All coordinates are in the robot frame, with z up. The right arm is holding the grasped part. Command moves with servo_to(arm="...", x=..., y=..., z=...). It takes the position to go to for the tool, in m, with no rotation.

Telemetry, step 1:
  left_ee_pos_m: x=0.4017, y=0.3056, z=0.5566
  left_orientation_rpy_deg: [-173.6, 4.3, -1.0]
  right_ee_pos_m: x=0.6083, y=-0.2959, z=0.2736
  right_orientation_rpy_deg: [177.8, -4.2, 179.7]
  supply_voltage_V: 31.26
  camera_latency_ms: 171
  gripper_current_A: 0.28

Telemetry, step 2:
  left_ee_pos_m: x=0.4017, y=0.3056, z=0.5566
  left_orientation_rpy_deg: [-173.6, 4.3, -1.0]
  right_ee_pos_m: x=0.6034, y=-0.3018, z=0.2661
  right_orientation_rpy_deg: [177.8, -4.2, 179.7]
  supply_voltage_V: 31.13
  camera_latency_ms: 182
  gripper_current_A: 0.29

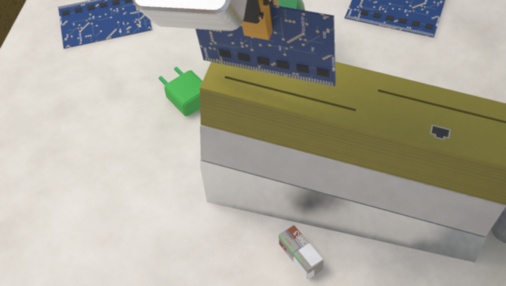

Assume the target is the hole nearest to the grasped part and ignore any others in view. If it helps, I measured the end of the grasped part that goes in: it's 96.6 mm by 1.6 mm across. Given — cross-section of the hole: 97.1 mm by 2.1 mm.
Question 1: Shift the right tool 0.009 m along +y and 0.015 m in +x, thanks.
servo_to(arm="right", x=0.6184, y=-0.2928, z=0.2661)
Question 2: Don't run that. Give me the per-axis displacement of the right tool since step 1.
x=-0.0049, y=-0.0059, z=-0.0075
